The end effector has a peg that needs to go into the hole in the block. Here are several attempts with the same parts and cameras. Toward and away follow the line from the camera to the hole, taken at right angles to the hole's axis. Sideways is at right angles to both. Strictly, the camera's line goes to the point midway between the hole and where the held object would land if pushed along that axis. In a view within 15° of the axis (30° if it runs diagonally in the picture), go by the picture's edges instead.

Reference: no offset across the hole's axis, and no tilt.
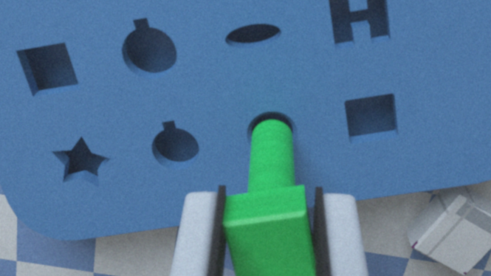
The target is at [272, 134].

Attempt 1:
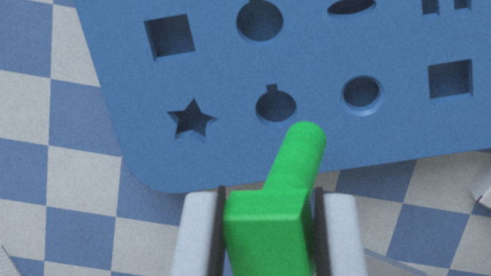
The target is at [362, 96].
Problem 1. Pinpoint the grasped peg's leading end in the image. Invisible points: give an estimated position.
[306, 138]
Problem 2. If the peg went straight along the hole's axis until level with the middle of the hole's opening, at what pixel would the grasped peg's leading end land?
[302, 97]
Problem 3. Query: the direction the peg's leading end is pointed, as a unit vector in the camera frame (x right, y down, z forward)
[0.22, -0.40, 0.89]
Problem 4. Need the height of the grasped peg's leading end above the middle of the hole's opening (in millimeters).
20 mm

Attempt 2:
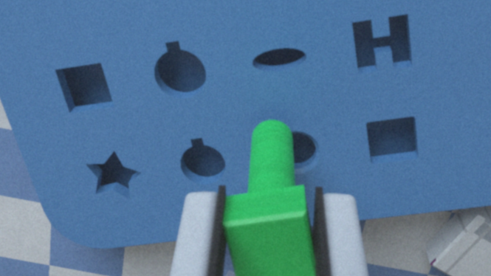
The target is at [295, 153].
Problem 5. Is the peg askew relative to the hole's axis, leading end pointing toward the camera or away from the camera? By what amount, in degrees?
0 degrees
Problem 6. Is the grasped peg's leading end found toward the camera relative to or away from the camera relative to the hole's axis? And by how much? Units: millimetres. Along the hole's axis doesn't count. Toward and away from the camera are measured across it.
toward, 5 mm
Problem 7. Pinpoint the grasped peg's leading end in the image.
[272, 136]
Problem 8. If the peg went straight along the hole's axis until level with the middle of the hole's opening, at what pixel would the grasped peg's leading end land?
[273, 128]
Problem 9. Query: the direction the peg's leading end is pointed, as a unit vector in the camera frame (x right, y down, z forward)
[0.01, -0.41, 0.91]
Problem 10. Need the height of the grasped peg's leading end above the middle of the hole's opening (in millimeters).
4 mm

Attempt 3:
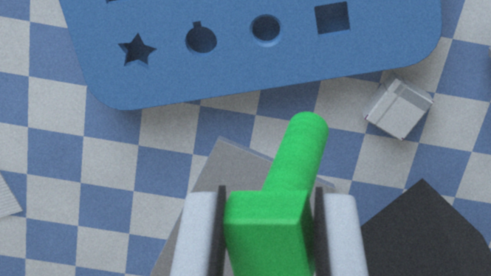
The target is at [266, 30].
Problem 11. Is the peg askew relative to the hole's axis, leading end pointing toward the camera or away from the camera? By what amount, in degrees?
toward, 4 degrees
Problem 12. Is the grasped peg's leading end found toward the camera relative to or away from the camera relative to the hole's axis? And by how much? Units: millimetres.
0 mm
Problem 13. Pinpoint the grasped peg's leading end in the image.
[309, 127]
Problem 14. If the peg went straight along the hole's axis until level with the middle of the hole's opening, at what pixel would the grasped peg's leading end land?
[297, 28]
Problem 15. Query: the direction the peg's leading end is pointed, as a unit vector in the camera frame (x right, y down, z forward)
[0.23, -0.47, 0.85]
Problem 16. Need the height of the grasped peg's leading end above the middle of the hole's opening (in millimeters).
66 mm

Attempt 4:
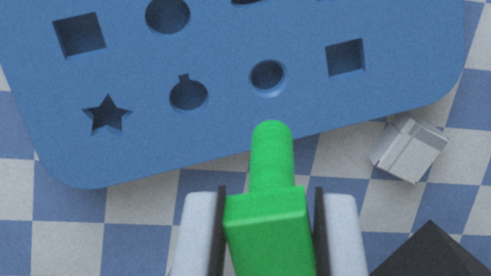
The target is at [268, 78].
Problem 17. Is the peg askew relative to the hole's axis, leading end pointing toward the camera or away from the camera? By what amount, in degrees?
away, 5 degrees
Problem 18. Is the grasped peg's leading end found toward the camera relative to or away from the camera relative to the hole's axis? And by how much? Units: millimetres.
toward, 2 mm
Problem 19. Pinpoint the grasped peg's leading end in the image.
[272, 136]
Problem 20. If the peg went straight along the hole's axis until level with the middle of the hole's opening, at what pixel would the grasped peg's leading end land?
[247, 79]
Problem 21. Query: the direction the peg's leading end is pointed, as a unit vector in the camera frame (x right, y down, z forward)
[0.01, -0.41, 0.91]
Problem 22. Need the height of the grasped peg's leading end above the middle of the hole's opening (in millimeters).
30 mm

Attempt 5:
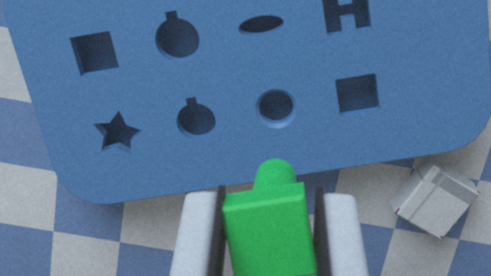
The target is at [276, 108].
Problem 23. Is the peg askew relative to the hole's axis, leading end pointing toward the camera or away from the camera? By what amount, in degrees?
away, 12 degrees
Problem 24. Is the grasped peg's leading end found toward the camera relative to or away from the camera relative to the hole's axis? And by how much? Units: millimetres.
away, 5 mm
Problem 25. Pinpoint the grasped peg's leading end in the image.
[276, 177]
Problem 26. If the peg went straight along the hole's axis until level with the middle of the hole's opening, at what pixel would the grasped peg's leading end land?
[275, 126]
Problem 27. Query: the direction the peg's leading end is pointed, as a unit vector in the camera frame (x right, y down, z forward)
[0.04, -0.14, 0.99]
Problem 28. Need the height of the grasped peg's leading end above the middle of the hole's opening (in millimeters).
28 mm

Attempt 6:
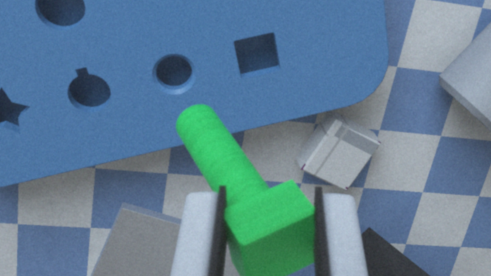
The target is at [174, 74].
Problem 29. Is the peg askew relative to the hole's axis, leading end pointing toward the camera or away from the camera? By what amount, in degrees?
toward, 11 degrees
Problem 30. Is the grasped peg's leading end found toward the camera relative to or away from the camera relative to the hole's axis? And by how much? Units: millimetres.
toward, 1 mm
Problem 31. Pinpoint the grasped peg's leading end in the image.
[194, 120]
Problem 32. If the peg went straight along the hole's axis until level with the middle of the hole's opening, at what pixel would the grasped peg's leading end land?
[188, 68]
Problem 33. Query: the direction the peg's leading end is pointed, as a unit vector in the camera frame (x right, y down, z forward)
[-0.44, -0.52, 0.73]
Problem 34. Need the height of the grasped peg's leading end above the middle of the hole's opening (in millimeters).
28 mm
